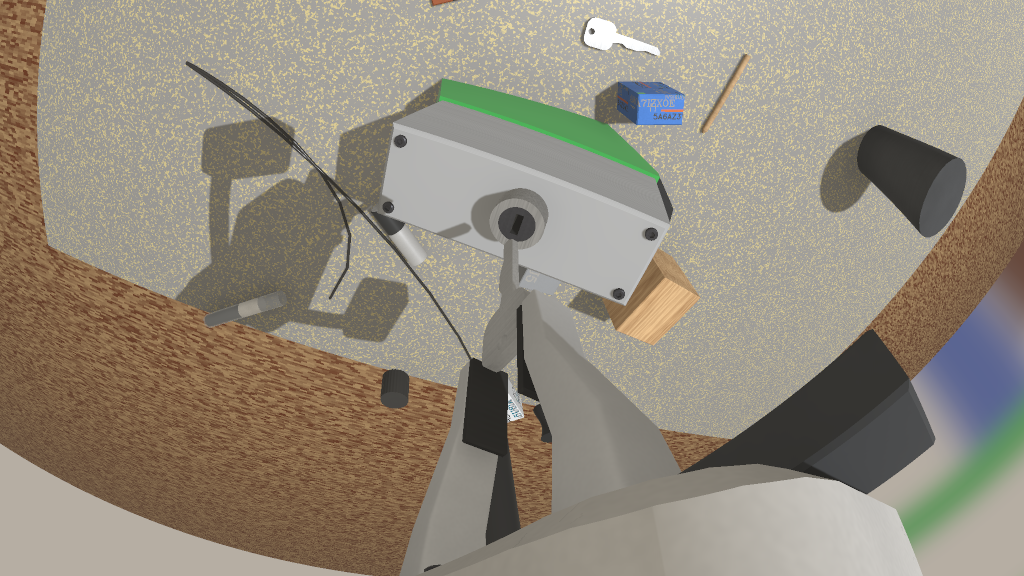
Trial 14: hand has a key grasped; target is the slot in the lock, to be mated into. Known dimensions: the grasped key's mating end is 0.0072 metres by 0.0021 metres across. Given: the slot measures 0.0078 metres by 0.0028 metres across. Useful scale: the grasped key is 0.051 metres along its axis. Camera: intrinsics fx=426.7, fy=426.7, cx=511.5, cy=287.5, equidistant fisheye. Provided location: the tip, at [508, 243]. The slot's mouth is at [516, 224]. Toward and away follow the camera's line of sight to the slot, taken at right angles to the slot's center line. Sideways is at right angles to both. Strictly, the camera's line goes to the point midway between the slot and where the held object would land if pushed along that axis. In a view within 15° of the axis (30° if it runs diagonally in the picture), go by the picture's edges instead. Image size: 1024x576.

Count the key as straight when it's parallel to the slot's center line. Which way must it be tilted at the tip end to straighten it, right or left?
right
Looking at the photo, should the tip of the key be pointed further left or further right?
It should be pointed further right.
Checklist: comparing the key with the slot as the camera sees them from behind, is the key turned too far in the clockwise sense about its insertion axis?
Yes
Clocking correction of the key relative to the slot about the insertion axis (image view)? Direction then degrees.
CCW 18 deg
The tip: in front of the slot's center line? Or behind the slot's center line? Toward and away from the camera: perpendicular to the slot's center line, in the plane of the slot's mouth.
Behind
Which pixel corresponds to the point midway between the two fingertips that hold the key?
[511, 342]
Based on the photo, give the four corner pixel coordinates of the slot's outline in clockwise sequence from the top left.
[516, 213], [524, 216], [517, 235], [509, 232]
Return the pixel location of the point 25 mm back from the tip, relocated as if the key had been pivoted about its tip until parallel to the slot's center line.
[490, 284]
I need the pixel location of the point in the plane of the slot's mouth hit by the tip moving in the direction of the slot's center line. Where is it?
[515, 229]
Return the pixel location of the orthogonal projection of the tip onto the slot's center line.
[510, 238]
